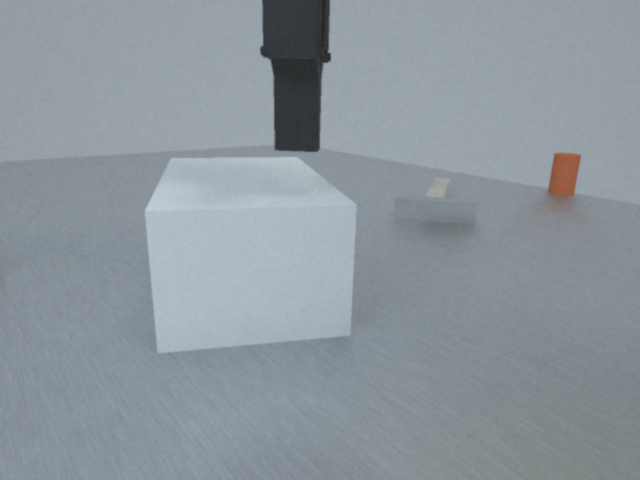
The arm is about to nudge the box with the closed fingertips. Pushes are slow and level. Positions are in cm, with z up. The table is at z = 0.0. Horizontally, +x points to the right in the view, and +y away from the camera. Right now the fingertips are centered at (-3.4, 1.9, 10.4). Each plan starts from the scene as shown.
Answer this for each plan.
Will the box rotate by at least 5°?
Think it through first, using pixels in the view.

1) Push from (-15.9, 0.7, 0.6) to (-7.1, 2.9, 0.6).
Center of mass: (244, 230)
Path: (85, 314) to (238, 301)
Looking along the push, its line passes 4.5 cm right of the center of mass.
Pushing on the right turns it counterclockwise.
Answer: Yes

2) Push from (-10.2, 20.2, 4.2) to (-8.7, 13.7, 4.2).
Center of mass: (244, 230)
Path: (234, 189) to (239, 206)
The line of the push goes through the center of mass.
That leaves almost no lever to turn it.
Answer: No

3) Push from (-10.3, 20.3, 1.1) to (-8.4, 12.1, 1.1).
Center of mass: (244, 230)
Path: (235, 220) to (240, 247)
The line of the push goes through the center of mass.
That leaves almost no lever to turn it.
Answer: No
